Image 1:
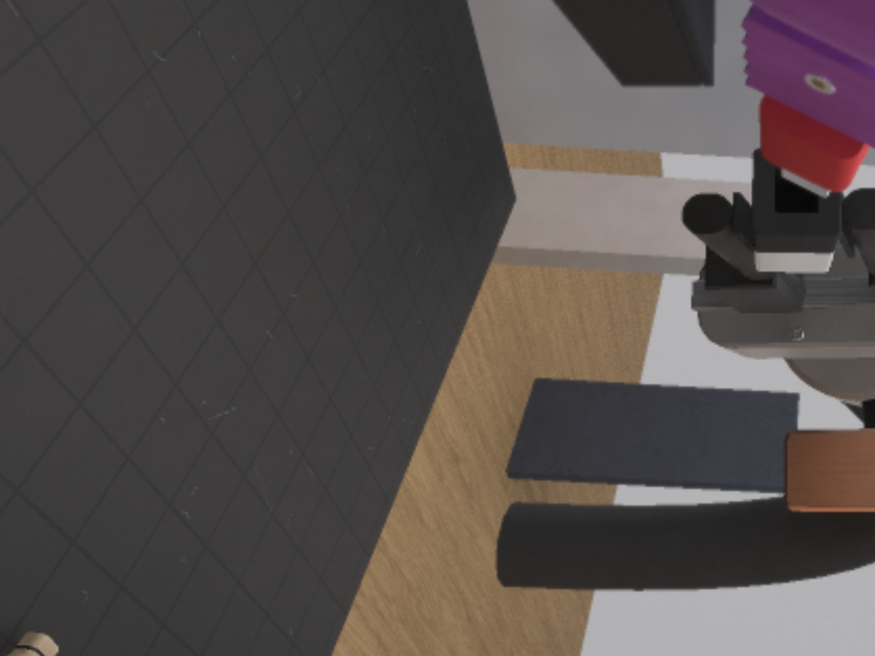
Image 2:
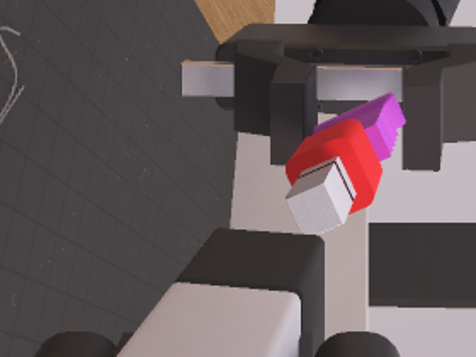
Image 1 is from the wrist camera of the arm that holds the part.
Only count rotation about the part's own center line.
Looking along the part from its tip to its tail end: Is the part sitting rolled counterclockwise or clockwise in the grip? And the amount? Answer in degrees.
Counterclockwise, 26 deg
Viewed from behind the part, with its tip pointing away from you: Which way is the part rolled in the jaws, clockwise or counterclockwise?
Clockwise
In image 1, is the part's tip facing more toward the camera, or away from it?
Away
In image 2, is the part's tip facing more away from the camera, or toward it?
Toward
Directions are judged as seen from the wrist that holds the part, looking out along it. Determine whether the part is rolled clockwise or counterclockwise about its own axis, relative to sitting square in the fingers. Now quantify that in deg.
Clockwise, 26 deg
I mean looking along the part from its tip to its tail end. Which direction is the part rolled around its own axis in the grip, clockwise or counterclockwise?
Counterclockwise
